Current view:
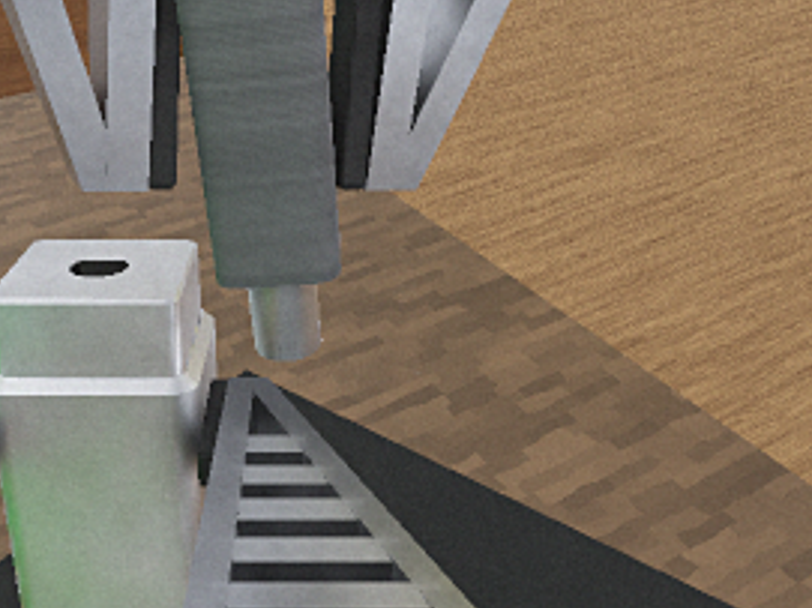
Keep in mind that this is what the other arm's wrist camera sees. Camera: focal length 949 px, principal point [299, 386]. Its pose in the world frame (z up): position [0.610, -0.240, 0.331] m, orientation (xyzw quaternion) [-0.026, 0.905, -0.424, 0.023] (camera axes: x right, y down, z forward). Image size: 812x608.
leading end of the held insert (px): [288, 345]
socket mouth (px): [99, 267]
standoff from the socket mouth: 2.0 mm
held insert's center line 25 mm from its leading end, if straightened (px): [285, 22]
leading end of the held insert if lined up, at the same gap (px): [97, 248]
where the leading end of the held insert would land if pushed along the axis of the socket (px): [288, 367]
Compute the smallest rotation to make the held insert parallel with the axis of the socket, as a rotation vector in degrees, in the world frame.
[6, -4, -1]
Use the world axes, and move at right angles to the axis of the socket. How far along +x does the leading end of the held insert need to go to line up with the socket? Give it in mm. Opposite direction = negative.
+22.2
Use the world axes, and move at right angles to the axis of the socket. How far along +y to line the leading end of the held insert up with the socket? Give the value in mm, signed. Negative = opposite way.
-22.9
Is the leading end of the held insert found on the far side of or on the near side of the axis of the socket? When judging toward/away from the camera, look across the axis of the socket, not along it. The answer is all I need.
near side
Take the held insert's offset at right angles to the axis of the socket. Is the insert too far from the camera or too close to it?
Too close to the camera, by 27.6 mm.
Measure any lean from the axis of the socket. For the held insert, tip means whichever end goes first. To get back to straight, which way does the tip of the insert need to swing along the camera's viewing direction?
Toward the camera
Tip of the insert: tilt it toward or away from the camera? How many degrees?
Toward, 5°
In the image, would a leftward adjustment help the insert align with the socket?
Yes
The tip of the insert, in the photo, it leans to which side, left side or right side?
right
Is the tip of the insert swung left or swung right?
It's swung right.
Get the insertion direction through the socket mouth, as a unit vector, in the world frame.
[0.00, 0.23, -0.97]
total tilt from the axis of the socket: 7 degrees
